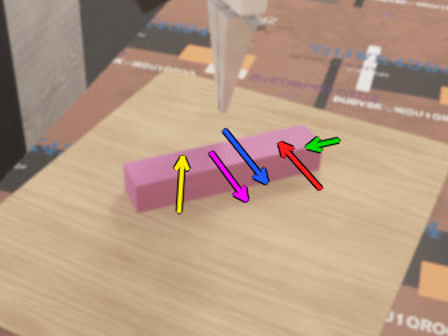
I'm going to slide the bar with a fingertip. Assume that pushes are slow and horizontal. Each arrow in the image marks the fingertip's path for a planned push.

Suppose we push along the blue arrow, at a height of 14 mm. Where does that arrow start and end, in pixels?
From (225, 131) to (265, 181)

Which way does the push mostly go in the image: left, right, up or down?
down

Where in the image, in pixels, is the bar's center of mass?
(224, 166)

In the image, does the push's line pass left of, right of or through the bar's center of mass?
Right of it

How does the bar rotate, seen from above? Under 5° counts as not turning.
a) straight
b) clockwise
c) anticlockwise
b
